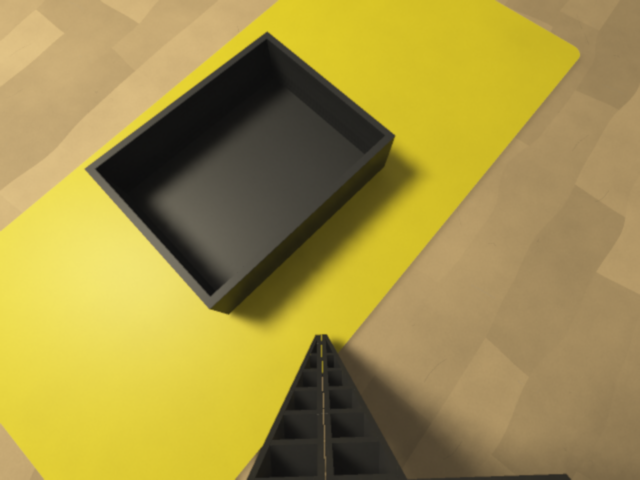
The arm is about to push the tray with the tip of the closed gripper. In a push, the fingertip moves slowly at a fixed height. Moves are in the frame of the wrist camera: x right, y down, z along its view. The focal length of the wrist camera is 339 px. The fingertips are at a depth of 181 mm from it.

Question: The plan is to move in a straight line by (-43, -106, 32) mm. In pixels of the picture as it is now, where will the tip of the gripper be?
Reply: (252, 162)

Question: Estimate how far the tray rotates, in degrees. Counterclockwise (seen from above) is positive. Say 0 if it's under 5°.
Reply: 0
